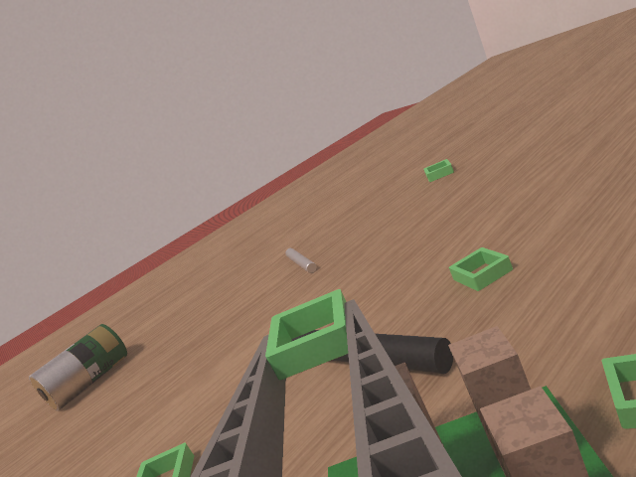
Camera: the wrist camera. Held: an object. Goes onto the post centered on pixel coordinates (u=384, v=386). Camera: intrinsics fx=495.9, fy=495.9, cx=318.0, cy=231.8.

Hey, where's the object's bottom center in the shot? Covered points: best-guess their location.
(317, 343)
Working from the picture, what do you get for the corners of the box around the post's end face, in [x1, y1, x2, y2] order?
[358, 362, 414, 413]
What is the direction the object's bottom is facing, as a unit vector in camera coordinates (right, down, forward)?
[0.41, 0.86, 0.29]
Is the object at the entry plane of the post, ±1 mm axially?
no
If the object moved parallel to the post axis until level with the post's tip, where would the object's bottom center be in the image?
(338, 384)
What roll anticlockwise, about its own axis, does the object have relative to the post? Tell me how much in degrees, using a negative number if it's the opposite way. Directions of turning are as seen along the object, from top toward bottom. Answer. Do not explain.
0.0
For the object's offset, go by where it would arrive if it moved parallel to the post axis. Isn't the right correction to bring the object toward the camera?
Yes
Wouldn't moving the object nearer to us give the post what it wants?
Yes
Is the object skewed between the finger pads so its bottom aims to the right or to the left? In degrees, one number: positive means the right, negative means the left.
-0.3
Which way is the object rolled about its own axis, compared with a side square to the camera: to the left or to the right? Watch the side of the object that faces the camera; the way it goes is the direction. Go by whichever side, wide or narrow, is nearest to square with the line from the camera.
left
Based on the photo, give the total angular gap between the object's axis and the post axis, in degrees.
0.3 deg
